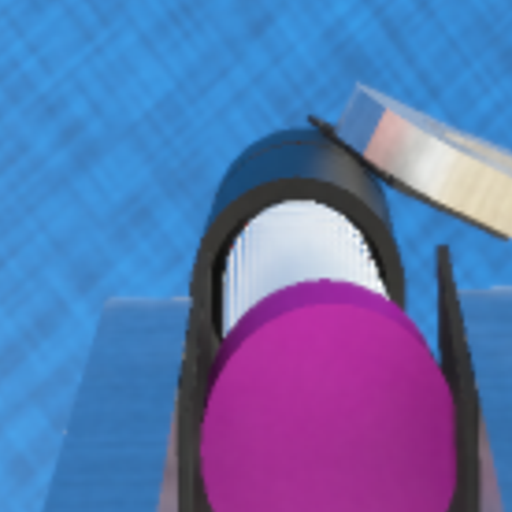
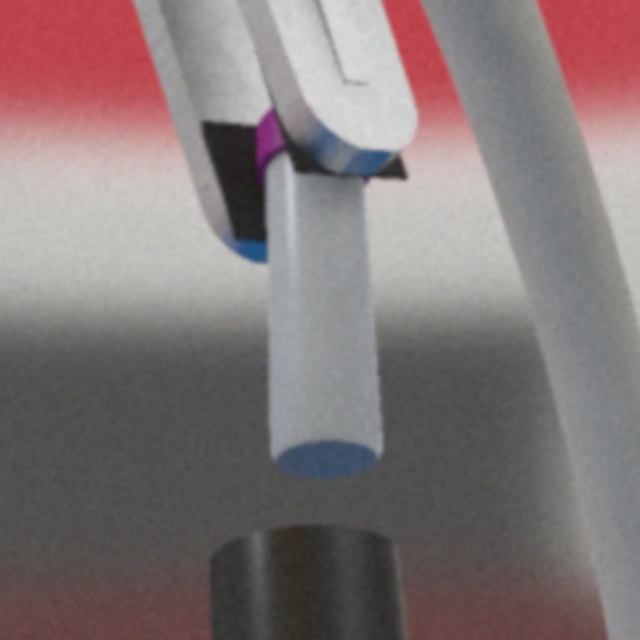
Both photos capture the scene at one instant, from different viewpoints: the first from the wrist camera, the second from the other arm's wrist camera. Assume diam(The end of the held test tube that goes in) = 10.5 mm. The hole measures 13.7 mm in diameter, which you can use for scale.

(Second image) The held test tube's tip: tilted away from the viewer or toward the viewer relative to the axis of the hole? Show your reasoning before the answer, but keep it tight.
Tip at (327, 459)
30 mm back along its center line: (316, 191)
If it were straight, that would be at (307, 198)
The difference has a component of 6.0 px toward the viewer
At about 5.49 px/mm, that's 6.0 / 5.49 = 1.1 mm
Its tail end leans asin(1.1 / 30) = 2° that way, so its tip points away from the viewer
Answer: Away

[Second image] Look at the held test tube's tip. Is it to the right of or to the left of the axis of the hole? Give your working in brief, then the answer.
Tip at (327, 459), hole at (304, 559)
Gap along the axis ≈ 9.6 mm
Pushed straight in, it lands at (334, 562)
Its miss has a component of 30.5 px to the right
Scale that way ≈ 11.4 px/mm
Offset = 30.5 / 11.4 = 2.7 mm
Answer: Right

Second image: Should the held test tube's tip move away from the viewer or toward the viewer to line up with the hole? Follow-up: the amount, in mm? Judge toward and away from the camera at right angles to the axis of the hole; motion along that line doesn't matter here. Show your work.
Tip at (327, 459), hole at (304, 559)
Gap along the axis ≈ 9.6 mm
Pushed straight in, it lands at (334, 562)
Its miss has a component of 5.3 px away from the viewer
Scale that way ≈ 3.88 px/mm
Offset = 5.3 / 3.88 = 1.4 mm
Answer: 1.4 mm toward

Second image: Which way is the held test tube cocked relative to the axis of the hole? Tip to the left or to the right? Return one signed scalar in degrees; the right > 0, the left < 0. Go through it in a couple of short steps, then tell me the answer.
Tip at (327, 459)
30 mm back along its center line: (316, 191)
If it were straight, that would be at (307, 198)
The difference has a component of 9.2 px to the right
At about 9.3 px/mm, that's 9.2 / 9.3 = 1.0 mm
Its tail end leans asin(1.0 / 30) = 2° that way, so its tip points to the left
Answer: -2
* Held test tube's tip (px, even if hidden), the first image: (298, 278)
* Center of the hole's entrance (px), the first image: (297, 293)
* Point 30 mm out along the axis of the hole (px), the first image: (293, 412)
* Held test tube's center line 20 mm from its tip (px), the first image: (312, 350)
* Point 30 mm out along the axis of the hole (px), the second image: (286, 268)
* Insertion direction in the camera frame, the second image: [0.05, 0.81, -0.59]
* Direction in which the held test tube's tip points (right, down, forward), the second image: [0.02, 0.83, -0.56]
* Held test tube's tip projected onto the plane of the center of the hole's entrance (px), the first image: (299, 250)

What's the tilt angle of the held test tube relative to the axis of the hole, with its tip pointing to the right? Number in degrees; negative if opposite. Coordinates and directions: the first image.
-3
